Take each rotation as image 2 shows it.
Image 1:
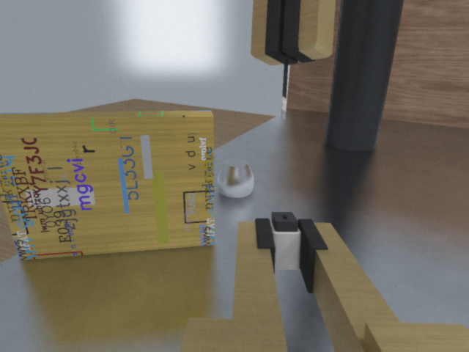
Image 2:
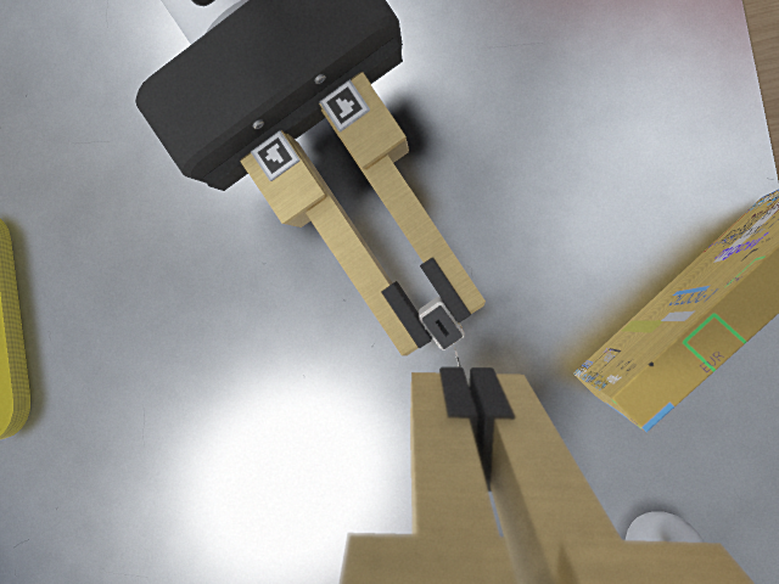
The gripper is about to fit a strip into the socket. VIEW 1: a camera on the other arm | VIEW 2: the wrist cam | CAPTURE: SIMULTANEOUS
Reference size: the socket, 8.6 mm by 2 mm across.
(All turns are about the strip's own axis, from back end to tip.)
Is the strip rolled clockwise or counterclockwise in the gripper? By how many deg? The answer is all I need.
counterclockwise, 15°
